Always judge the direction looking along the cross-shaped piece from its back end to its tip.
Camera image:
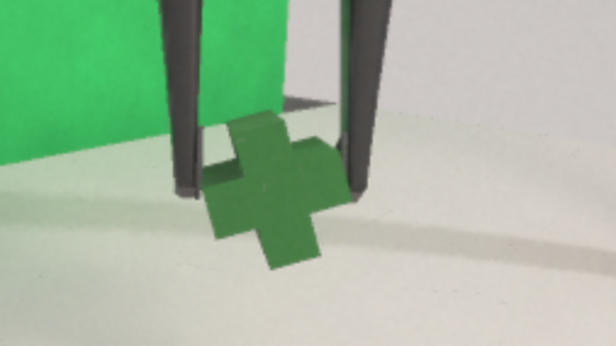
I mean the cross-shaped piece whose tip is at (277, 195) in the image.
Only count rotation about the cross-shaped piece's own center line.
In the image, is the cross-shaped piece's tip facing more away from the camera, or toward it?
Toward
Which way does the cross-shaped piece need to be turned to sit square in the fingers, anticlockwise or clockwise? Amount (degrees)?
18° anticlockwise
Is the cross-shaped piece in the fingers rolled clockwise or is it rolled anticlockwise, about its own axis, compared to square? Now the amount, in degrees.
18° clockwise
